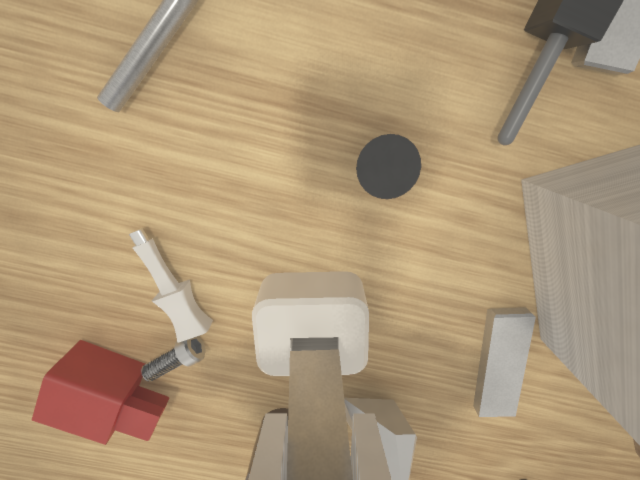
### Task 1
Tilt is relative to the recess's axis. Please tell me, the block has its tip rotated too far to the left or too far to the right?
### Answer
Too far to the left.

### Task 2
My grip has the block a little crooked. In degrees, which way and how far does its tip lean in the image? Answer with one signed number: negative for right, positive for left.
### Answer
3°

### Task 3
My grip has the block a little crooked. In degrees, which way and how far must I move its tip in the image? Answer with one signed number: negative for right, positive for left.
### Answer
-3°

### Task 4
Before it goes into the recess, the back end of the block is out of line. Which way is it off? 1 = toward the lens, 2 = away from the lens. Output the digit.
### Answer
2

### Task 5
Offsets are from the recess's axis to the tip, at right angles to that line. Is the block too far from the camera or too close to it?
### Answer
Too close to the camera, by 2 mm.

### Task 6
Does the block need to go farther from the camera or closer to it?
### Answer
Farther from the camera, by 2 mm.

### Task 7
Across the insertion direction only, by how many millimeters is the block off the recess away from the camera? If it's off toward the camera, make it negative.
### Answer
-2 mm
